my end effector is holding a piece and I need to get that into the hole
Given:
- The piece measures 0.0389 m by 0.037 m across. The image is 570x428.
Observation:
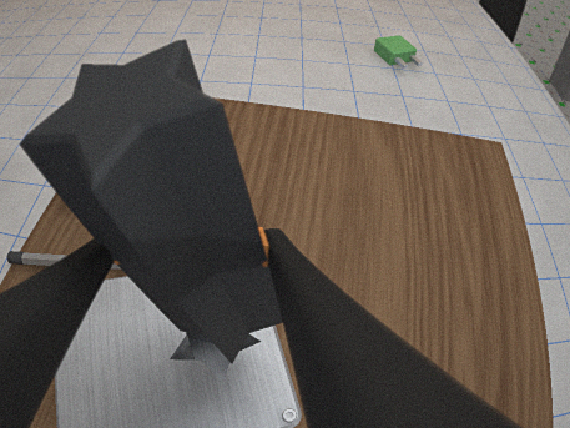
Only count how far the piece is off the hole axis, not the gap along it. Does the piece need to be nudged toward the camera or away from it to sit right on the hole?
Away from it
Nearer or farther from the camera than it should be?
nearer
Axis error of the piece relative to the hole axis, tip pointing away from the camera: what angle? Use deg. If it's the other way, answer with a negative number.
1
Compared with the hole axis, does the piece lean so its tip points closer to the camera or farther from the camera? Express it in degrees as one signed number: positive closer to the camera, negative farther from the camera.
-1
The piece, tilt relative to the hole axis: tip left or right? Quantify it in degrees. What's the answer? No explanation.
11° right
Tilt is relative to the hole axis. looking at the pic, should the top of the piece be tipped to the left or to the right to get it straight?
right
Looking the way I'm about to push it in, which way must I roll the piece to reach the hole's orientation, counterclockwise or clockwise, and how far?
Counterclockwise, 11°.
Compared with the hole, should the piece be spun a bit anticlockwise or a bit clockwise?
anticlockwise
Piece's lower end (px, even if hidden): x=231, y=313
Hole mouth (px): x=212, y=337
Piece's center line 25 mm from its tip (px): x=216, y=286
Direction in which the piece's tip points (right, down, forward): [0.22, 0.67, 0.70]
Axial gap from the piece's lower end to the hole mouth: 31 mm
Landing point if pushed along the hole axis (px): x=232, y=339
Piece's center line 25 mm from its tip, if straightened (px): x=230, y=283
